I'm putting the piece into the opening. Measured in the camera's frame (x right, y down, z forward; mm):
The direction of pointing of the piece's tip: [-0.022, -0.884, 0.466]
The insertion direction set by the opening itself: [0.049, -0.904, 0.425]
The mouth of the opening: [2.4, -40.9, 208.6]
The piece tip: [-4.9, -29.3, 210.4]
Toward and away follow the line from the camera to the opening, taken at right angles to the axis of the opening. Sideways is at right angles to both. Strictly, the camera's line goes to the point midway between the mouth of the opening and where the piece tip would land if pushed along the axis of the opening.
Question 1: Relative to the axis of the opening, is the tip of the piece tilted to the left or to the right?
left

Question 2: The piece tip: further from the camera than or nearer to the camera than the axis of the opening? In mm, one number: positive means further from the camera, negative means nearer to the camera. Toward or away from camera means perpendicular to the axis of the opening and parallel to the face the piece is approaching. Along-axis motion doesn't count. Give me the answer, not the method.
6.8

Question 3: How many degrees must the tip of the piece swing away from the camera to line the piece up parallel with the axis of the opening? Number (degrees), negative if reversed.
-2.8

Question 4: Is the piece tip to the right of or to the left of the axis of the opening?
left
